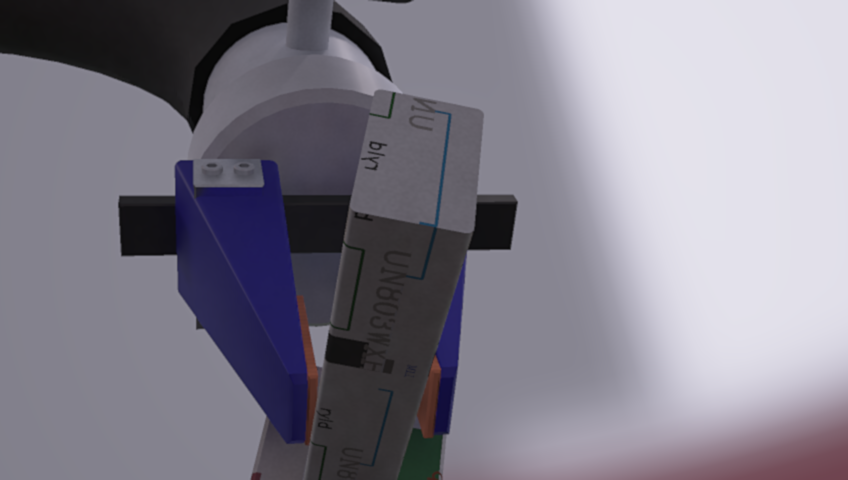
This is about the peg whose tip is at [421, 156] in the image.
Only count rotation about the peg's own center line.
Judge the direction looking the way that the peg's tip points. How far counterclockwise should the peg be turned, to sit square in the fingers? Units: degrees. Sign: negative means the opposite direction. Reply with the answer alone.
-15

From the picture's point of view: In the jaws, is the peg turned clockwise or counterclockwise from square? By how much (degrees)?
clockwise, 15°

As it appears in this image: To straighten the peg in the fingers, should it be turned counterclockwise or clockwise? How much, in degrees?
counterclockwise, 15°

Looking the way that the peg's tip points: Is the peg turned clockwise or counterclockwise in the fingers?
counterclockwise
